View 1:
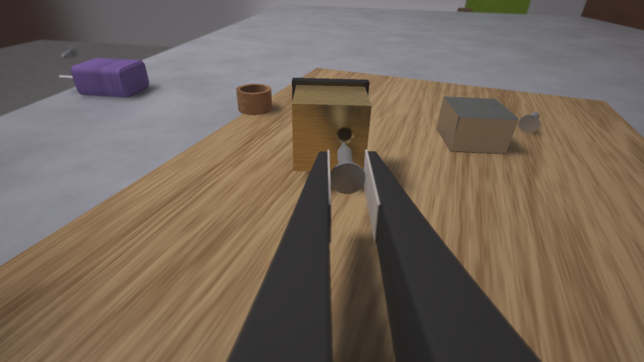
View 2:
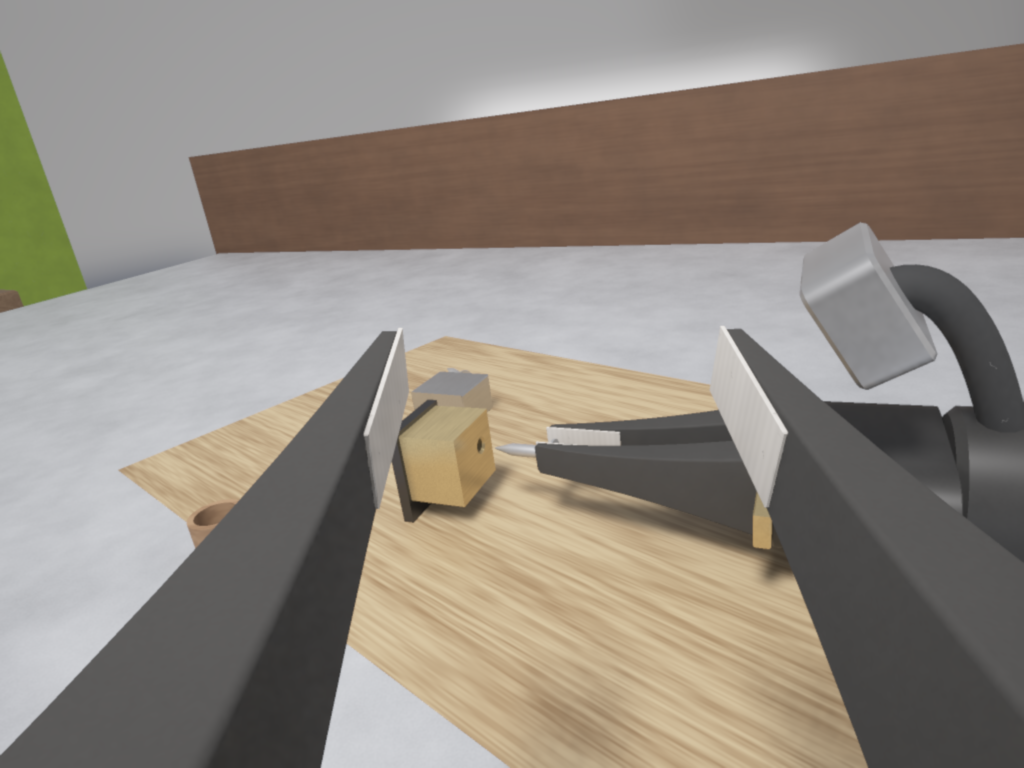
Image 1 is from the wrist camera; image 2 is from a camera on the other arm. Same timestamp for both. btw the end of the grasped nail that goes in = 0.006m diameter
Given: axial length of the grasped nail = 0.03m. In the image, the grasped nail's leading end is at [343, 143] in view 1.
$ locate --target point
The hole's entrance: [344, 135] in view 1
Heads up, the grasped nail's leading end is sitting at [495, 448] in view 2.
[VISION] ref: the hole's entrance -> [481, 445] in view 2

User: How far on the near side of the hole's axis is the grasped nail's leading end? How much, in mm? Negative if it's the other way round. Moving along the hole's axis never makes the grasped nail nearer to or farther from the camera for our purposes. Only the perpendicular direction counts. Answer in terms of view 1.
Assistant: -0.1
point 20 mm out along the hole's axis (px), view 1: [347, 155]
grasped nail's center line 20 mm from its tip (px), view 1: [345, 165]
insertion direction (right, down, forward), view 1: [0.00, -0.52, 0.85]
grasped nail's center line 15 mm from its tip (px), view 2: [524, 450]
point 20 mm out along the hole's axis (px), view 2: [519, 448]
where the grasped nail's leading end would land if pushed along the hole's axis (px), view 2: [480, 446]
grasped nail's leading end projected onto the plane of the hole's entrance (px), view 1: [342, 135]
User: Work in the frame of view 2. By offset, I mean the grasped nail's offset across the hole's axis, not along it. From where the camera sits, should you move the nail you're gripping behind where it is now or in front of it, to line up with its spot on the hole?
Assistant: Behind
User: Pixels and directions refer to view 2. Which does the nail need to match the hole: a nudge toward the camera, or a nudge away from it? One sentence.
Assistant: It needs a nudge away from the camera.
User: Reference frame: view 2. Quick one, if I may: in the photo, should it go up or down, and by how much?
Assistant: Up, 0.8 mm
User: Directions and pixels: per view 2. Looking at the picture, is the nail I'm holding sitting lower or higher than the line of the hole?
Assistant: lower
